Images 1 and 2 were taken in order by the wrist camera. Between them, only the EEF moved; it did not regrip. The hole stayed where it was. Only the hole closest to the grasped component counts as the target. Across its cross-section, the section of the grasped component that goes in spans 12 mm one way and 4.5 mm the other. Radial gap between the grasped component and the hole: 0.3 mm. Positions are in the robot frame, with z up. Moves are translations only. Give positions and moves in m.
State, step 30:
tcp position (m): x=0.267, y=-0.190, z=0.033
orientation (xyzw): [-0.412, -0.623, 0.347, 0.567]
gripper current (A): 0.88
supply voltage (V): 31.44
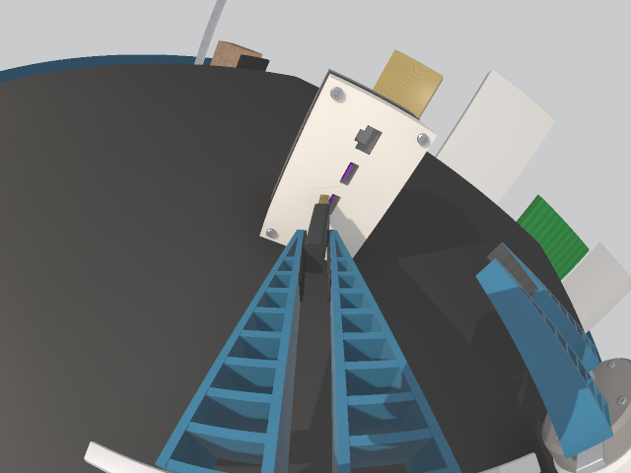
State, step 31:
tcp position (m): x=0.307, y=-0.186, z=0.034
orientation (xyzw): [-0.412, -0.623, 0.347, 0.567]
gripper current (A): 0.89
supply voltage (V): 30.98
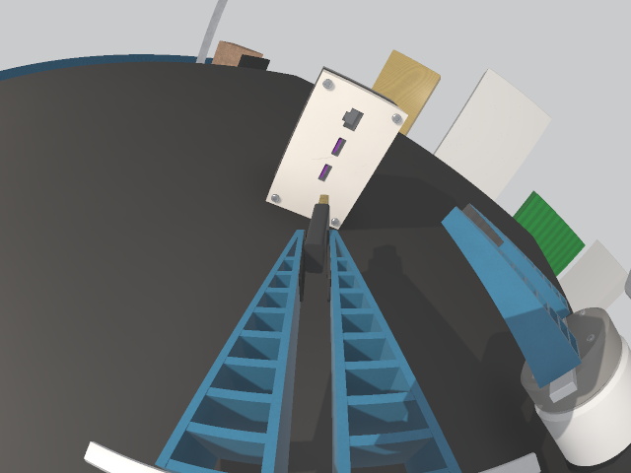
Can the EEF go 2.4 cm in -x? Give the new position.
x=0.283, y=-0.186, z=0.034

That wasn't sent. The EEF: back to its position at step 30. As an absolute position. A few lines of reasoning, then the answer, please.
Now at x=0.307, y=-0.186, z=0.034
Move by x=-0.040, y=-0.004, z=-0.001
x: 0.307 - 0.040 = 0.267
y: -0.186 - 0.004 = -0.190
z: 0.034 - 0.001 = 0.033
Answer: x=0.267, y=-0.190, z=0.033
